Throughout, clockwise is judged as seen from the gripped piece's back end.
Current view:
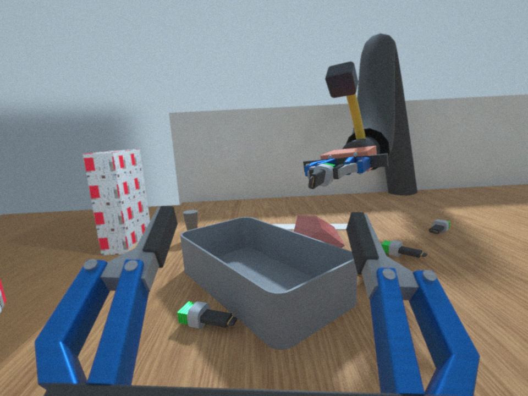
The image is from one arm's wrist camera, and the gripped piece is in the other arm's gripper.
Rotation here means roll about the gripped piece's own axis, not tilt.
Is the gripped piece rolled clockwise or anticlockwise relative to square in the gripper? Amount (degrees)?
16 degrees anticlockwise
